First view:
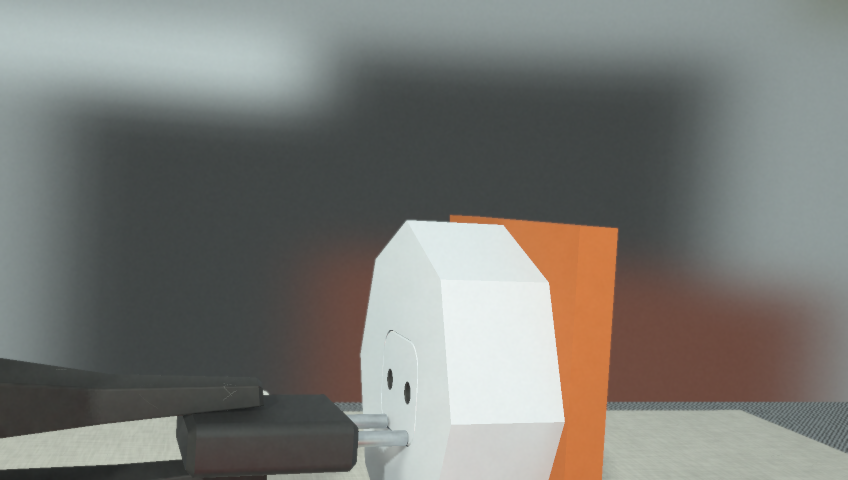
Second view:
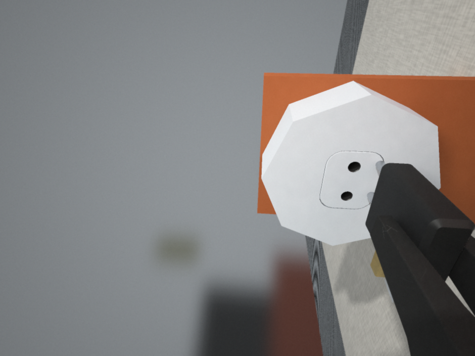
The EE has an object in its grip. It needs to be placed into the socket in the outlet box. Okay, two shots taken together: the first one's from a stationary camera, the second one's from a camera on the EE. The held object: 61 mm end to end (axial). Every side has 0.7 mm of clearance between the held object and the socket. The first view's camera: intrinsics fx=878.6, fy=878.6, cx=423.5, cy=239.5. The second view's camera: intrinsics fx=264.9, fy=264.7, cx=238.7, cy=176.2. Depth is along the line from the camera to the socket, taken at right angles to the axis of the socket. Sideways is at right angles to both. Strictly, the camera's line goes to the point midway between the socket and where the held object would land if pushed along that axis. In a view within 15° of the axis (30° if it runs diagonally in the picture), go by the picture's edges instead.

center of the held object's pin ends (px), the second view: (374, 179)
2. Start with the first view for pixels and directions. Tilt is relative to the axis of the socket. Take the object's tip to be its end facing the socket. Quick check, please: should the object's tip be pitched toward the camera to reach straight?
Yes
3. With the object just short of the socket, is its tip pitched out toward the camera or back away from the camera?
Back away from the camera
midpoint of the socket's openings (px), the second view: (350, 182)
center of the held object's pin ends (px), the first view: (396, 429)
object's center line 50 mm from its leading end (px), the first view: (222, 433)
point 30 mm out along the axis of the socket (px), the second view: (367, 217)
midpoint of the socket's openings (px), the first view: (398, 385)
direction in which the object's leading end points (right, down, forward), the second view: [0.10, -0.47, 0.87]
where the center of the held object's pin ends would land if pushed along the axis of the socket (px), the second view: (374, 179)
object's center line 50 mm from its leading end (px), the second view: (420, 244)
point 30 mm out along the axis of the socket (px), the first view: (297, 386)
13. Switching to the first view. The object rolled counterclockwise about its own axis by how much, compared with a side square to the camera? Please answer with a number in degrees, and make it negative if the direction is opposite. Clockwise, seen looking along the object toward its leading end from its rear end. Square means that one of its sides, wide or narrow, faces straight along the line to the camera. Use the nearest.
-15
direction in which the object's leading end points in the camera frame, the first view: [0.94, 0.05, 0.34]
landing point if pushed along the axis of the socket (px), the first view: (398, 429)
